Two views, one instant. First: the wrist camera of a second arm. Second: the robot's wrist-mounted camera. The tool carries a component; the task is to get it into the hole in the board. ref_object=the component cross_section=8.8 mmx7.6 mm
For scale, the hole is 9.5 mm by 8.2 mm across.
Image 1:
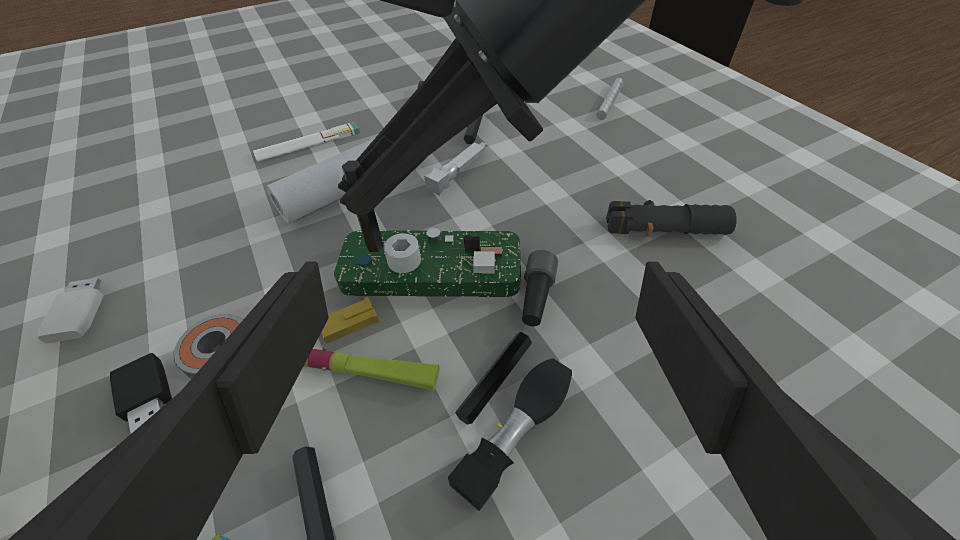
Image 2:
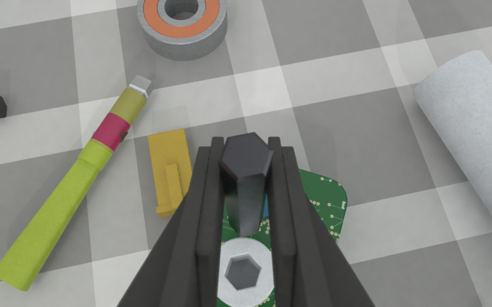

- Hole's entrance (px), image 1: [400, 244]
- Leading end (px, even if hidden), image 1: [375, 247]
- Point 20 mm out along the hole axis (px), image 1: [393, 214]
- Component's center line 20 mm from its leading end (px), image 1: [366, 216]
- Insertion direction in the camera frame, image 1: [0.02, 0.65, 0.76]
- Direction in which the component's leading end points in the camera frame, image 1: [0.02, 0.65, 0.76]
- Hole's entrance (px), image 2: [242, 271]
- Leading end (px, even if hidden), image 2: [246, 221]
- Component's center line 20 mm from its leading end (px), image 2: [246, 202]
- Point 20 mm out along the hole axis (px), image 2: [242, 261]
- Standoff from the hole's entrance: 1 mm
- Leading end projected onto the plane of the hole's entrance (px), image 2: [246, 222]
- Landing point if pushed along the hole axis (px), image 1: [375, 249]

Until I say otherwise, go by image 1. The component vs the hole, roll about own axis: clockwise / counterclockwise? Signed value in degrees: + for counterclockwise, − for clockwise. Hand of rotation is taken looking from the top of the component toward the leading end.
0
